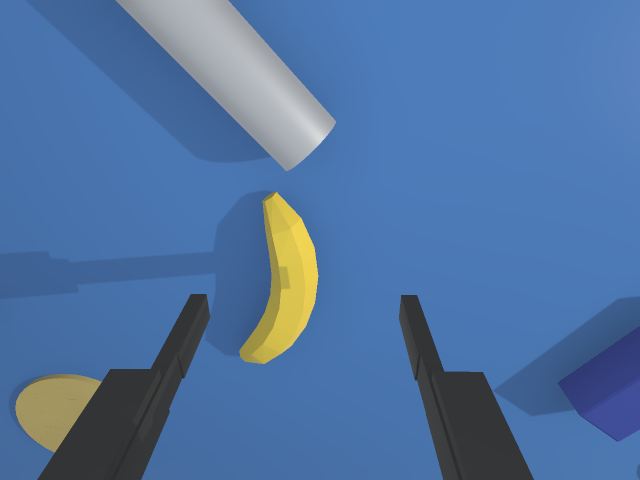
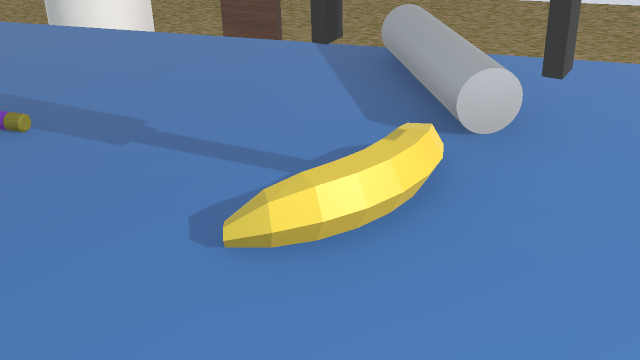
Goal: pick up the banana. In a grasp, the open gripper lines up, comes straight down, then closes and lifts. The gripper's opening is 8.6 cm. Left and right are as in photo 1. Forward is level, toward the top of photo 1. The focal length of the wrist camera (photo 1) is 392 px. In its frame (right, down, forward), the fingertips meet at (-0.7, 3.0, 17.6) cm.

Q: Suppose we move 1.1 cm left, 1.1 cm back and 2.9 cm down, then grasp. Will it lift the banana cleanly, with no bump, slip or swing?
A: No
